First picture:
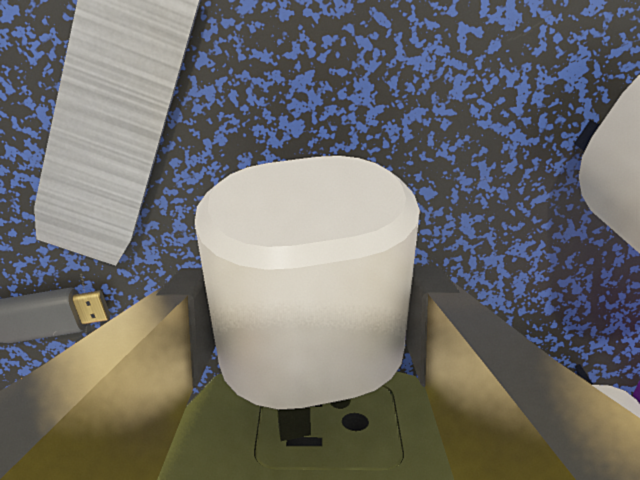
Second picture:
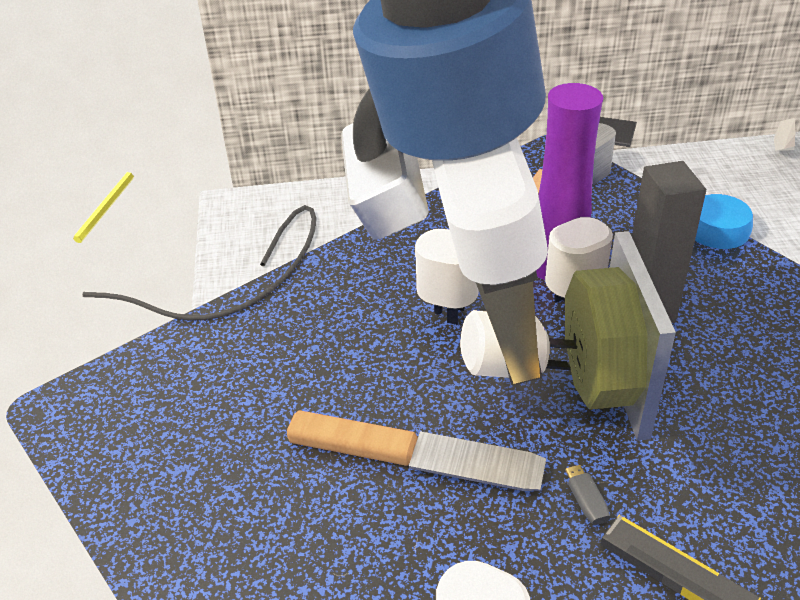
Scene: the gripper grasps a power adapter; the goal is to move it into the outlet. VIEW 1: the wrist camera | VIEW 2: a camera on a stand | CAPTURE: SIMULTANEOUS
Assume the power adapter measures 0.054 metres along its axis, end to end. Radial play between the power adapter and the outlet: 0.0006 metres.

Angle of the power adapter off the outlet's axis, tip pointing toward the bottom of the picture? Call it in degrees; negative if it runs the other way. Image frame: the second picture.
9
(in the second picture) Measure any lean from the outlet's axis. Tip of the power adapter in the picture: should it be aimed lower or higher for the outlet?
higher
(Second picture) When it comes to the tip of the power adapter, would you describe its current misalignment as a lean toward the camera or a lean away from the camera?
Away
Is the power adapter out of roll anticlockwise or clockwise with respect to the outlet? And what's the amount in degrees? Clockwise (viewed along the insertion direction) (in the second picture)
13° anticlockwise
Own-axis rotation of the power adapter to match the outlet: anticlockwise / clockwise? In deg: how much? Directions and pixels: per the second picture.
13° clockwise
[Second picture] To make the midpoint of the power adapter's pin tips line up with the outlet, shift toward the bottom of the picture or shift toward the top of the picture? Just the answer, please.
Up
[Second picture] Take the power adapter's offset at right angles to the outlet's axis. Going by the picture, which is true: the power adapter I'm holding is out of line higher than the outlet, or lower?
lower
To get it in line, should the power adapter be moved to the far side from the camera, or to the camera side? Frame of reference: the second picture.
To the far side from the camera, 3.5 mm.
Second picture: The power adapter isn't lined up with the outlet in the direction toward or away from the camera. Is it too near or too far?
Too near
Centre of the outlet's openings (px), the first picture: (328, 421)
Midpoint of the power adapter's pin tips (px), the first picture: (313, 406)
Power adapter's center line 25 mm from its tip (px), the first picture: (310, 323)
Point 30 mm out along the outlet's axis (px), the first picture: (330, 301)
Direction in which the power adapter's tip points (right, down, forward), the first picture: [0.01, 0.78, 0.62]
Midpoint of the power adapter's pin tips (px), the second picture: (569, 349)
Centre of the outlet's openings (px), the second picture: (577, 346)
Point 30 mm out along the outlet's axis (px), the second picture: (520, 351)
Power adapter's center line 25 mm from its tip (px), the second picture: (523, 346)
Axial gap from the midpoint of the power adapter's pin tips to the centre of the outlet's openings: 5.4 mm
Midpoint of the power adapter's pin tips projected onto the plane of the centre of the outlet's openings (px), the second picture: (579, 348)
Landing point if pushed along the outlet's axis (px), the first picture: (313, 426)
